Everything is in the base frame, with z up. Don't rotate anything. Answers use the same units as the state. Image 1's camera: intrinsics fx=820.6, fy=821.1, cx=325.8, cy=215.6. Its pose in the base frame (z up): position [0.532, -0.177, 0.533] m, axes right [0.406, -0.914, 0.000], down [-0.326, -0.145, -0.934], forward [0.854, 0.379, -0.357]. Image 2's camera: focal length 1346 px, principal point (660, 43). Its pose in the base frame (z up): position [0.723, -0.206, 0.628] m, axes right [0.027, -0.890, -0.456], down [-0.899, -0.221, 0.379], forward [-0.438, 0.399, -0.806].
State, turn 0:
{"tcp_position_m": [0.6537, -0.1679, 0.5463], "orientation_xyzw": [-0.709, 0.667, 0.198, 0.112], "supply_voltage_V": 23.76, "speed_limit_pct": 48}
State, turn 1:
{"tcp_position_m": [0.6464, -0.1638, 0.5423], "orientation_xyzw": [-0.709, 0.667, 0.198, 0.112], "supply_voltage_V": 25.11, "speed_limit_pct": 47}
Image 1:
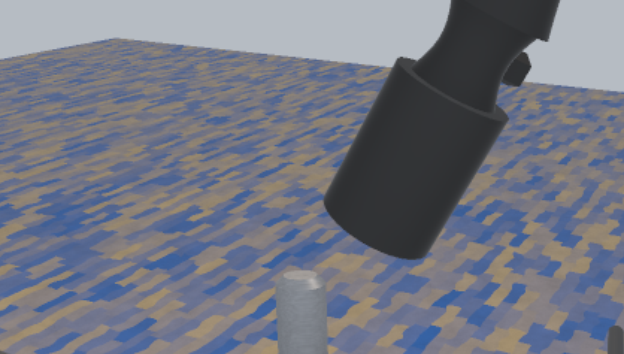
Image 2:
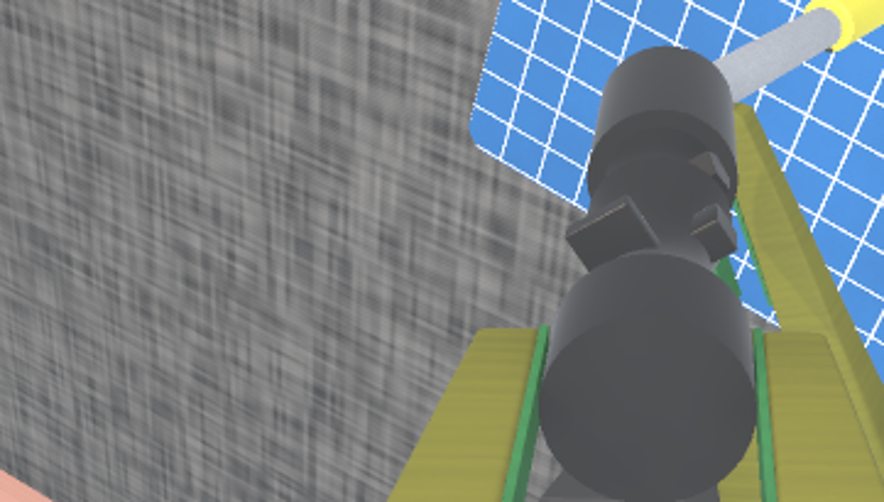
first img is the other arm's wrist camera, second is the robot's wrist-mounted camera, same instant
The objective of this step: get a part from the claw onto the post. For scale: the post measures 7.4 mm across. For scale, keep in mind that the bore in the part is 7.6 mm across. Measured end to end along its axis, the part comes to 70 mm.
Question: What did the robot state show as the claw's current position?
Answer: [0.6464, -0.1638, 0.5423]
